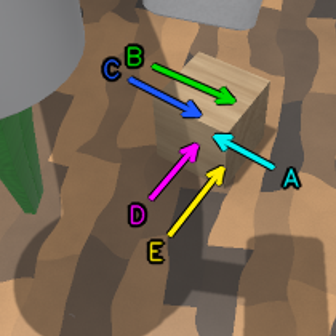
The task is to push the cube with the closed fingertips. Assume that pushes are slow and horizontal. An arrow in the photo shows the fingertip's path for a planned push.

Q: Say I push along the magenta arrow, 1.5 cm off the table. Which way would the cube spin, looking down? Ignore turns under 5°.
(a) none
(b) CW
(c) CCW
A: a
